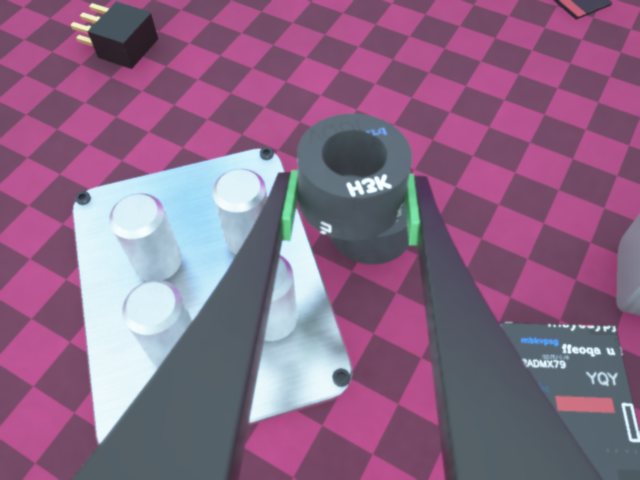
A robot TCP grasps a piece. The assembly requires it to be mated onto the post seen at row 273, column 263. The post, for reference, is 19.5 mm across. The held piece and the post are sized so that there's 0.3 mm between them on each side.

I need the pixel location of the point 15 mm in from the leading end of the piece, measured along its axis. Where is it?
(353, 167)
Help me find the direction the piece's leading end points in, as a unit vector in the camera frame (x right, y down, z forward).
[-0.01, 0.59, 0.81]
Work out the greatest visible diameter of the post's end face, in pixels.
47
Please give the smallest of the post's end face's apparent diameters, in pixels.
41
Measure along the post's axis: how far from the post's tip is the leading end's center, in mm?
10.4 mm
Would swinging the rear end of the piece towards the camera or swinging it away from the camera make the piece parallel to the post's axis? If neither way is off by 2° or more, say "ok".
Towards
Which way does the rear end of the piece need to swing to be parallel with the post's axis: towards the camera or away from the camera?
Towards
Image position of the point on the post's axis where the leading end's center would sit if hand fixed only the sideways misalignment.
(260, 257)
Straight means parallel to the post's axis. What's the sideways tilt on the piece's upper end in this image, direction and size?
Right, 1.9°
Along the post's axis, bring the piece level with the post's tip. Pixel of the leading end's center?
(350, 215)
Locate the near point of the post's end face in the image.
(263, 294)
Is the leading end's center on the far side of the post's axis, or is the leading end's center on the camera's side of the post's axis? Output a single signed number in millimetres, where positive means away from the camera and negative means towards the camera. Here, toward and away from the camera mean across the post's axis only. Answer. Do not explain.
+20.7
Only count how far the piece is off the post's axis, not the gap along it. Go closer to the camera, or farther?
Closer.
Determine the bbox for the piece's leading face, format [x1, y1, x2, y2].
[298, 159, 403, 240]
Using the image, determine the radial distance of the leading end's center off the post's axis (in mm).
36.7
